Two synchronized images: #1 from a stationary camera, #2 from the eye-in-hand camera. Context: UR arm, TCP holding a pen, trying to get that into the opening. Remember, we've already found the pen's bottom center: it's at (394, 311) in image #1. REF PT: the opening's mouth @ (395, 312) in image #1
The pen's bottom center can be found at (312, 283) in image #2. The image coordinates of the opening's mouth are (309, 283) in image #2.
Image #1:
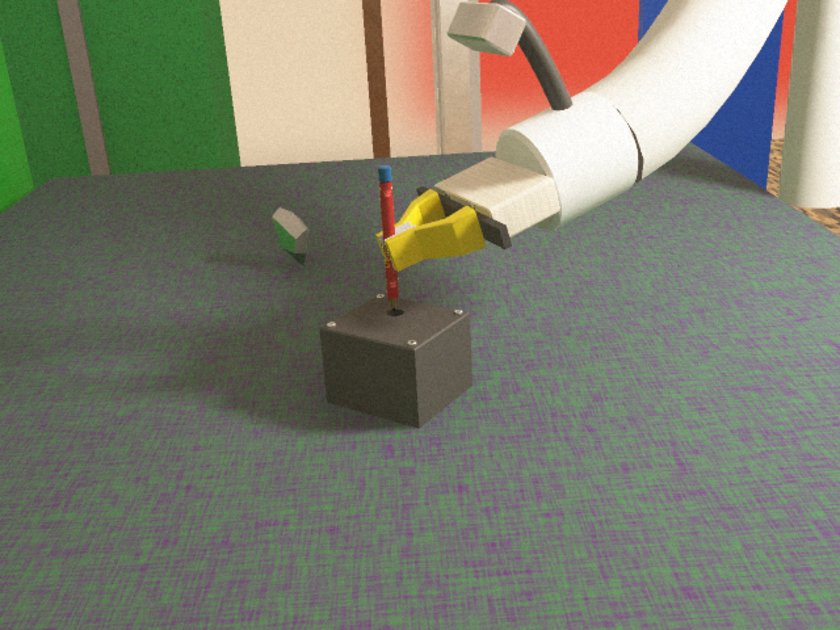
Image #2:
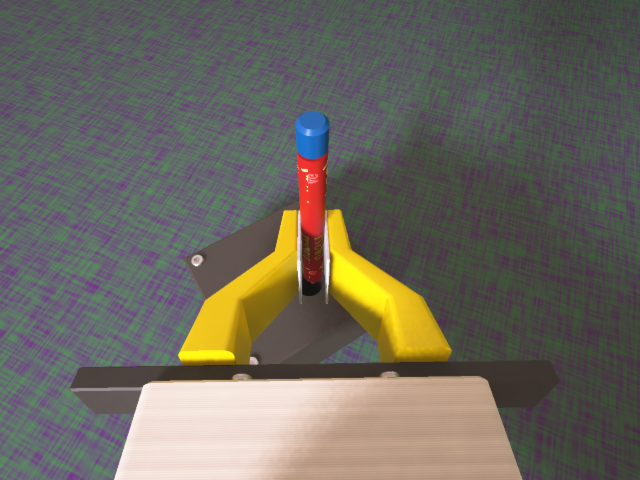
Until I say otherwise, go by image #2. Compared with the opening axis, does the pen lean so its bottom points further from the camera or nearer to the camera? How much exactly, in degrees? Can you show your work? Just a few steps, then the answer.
Bottom at (312, 283)
50 mm back along its center line: (312, 226)
If it were straight, that would be at (312, 226)
The difference has a component of 0.1 px nearer to the camera
At about 2.56 px/mm, that's 0.1 / 2.56 = 0.0 mm
Its rear end leans asin(0.0 / 50) = 0° that way
Answer: 0 degrees
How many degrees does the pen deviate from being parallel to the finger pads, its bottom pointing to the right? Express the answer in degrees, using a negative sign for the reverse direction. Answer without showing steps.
0
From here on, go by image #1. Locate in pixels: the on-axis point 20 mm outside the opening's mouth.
(393, 284)
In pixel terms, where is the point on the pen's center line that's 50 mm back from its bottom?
(389, 239)
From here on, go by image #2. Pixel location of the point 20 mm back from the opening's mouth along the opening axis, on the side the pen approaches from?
(308, 264)
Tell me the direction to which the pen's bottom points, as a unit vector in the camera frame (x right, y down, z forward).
[0.00, 0.49, 0.87]
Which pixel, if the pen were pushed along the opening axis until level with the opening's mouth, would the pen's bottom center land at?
(312, 283)
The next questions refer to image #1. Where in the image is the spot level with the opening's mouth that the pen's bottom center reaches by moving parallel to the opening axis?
(394, 311)
